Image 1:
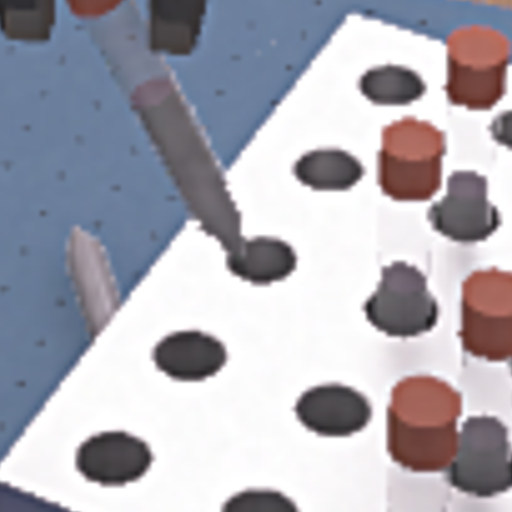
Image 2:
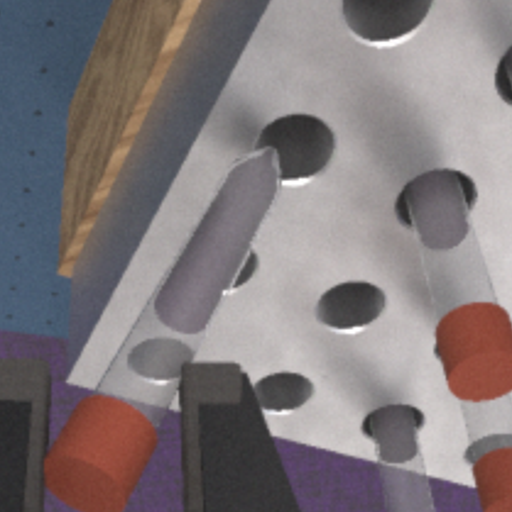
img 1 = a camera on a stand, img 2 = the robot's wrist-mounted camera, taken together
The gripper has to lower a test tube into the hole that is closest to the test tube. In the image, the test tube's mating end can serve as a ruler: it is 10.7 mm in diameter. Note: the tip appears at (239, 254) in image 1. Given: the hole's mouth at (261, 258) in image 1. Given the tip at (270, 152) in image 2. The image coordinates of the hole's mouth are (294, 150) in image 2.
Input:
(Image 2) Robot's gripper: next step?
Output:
Tilt the test tube's rear end 22 degrees to the right and 6 degrees away from the viewer, pivoting on its tip. Shift the test tube 4.4 mm to the right. Then guide it straight in.
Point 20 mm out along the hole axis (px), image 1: (263, 185)
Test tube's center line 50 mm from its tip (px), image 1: (143, 74)
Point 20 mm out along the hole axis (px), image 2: (306, 221)
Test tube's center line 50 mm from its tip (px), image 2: (169, 331)
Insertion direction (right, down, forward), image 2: [-0.03, -0.78, 0.62]
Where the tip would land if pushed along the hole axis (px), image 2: (270, 150)
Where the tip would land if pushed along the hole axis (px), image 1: (239, 257)
